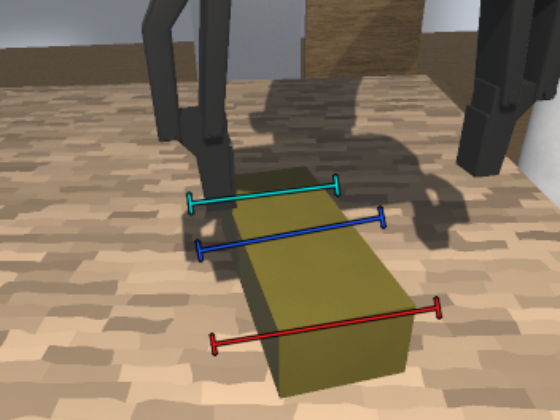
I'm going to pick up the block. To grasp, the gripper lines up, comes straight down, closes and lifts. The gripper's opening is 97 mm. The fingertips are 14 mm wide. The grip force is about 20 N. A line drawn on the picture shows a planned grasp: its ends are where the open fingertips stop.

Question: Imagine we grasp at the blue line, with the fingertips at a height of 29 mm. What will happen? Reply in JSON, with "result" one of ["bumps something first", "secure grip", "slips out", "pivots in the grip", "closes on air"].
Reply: {"result": "secure grip"}
